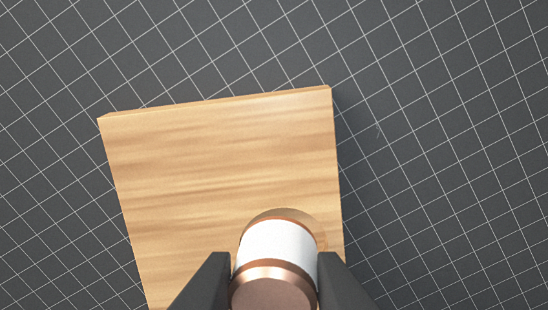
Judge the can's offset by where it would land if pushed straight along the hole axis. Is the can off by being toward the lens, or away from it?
Toward the lens, 7.2 mm.
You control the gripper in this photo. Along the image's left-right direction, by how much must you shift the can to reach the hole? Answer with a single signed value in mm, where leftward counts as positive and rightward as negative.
-1.5 mm
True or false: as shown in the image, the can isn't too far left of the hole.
False
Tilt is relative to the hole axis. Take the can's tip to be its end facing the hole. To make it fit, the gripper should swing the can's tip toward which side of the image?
Left
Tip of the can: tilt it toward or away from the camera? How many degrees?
Away, 7.5°
